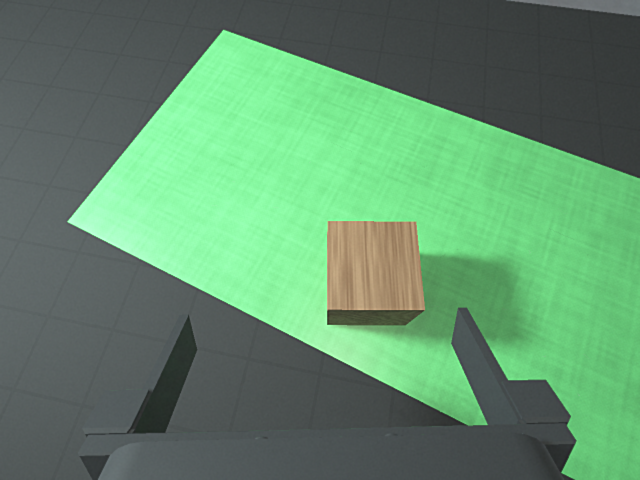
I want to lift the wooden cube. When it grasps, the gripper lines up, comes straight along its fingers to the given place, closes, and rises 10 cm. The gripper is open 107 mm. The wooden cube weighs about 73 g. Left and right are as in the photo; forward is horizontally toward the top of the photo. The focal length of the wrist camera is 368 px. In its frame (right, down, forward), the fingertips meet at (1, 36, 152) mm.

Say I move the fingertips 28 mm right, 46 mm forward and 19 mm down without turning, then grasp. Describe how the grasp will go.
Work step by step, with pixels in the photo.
Open fingertips: (273, 243) and (484, 237)
Their height above the table: 63 mm
Way in: clear.
Between the pads: nothing. They close 8 mm to the side of it.
Answer: The fingers miss it, and close on air.
